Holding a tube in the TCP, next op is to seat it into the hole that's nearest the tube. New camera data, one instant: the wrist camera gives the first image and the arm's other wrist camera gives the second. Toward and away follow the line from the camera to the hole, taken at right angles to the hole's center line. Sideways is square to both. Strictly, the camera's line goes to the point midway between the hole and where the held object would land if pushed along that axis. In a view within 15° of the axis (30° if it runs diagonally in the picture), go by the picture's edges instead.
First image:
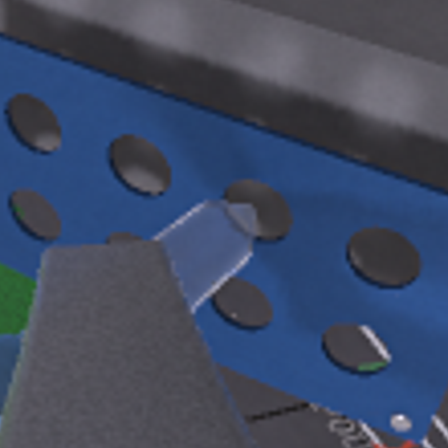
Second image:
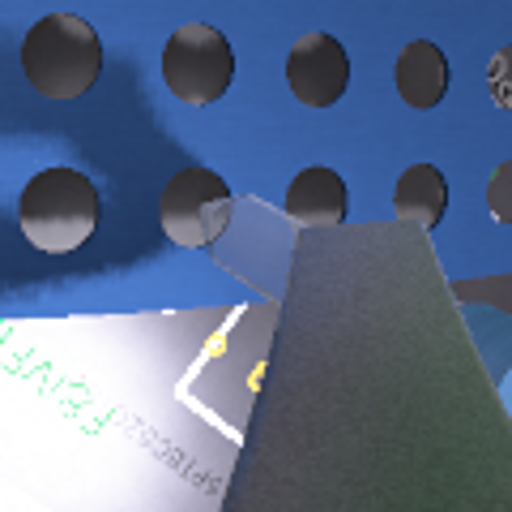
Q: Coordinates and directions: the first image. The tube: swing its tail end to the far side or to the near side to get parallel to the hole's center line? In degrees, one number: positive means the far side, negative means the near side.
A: 10
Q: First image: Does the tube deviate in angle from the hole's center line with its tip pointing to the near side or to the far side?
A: Far side
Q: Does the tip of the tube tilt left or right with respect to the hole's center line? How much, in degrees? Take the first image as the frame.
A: 8° right
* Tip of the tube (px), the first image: (248, 212)
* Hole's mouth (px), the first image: (256, 212)
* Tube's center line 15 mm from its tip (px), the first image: (207, 246)
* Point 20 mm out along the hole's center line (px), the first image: (205, 282)
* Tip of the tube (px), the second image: (206, 211)
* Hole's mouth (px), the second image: (196, 207)
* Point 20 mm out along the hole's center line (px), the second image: (254, 220)
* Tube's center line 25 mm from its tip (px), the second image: (290, 263)
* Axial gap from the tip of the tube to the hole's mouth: 1.4 mm
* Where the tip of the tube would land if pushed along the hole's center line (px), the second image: (202, 210)
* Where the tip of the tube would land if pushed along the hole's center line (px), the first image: (251, 207)
